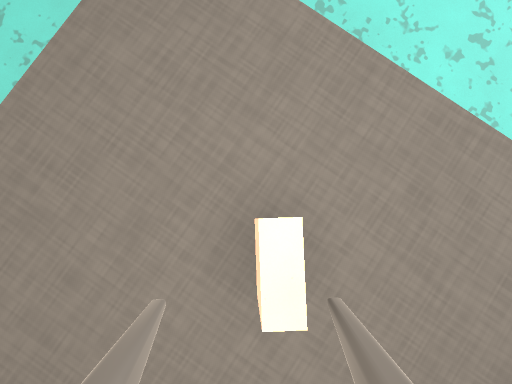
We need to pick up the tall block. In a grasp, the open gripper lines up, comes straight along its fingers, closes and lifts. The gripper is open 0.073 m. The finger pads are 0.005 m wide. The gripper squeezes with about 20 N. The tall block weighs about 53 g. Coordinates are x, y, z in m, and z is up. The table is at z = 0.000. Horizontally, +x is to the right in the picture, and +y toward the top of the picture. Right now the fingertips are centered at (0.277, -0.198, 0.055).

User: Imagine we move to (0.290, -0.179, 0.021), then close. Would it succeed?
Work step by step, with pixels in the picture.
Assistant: Open fingertips: (205, 251) and (335, 251)
Their height above the table: 0.021 m
Way in: clear.
The fingers overlap it by 0.052 m from their tips.
Width at the pads: 0.018 m
Once gripped, the pads press on it head-on.
Weight: about 53 g
Center of mass: (275, 262)
The pads can hold that.
Answer: Yes.
